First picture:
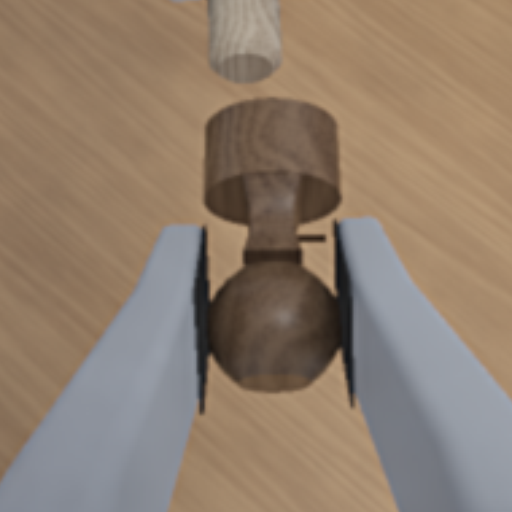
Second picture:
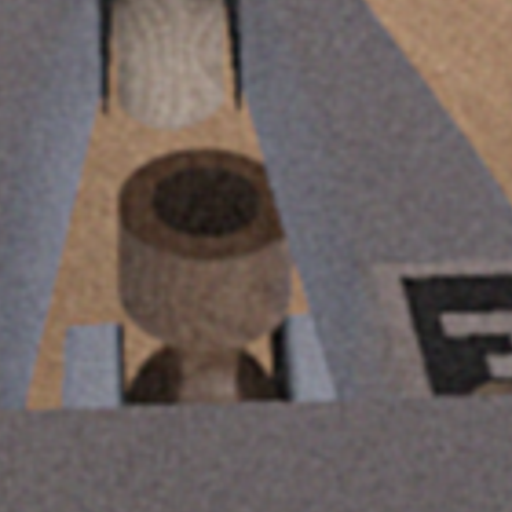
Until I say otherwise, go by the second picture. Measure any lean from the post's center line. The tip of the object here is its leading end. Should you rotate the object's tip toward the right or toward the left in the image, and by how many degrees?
Toward the left, 2°

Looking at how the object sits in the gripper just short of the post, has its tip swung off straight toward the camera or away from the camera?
Its tip has swung 2° toward the camera.

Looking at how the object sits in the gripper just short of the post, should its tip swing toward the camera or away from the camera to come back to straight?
Its tip should swing 2° away from the camera.

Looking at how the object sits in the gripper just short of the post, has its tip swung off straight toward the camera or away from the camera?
Its tip has swung 2° toward the camera.

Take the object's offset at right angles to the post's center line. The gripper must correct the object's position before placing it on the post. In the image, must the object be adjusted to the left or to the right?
To the left

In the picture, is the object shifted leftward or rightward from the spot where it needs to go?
It's shifted rightward.
